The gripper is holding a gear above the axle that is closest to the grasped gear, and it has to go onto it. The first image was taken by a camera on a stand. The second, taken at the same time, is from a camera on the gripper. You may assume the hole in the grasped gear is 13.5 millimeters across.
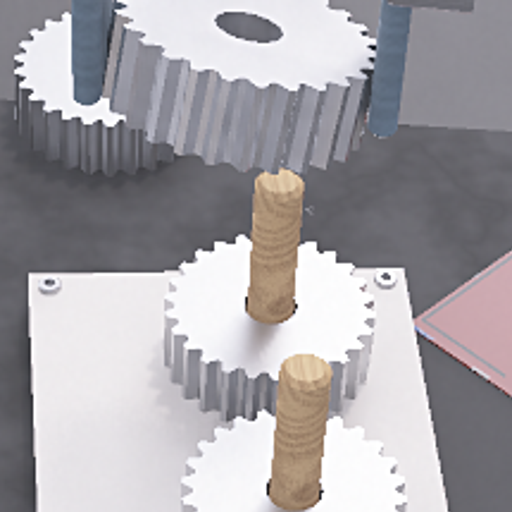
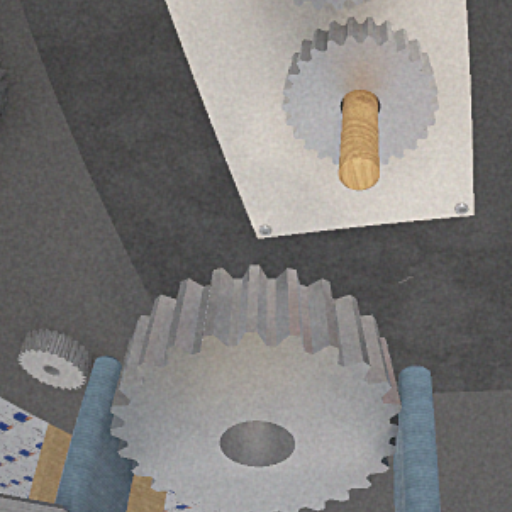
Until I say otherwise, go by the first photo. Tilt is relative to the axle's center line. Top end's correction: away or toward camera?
toward
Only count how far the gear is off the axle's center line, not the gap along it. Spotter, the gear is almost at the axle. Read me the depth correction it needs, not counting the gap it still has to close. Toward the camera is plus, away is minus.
+2.8 mm
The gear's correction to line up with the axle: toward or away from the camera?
Toward
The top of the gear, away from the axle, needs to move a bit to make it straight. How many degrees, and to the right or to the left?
8° to the left
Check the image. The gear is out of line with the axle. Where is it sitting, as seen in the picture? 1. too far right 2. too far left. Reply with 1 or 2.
2
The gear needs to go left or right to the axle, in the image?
Right
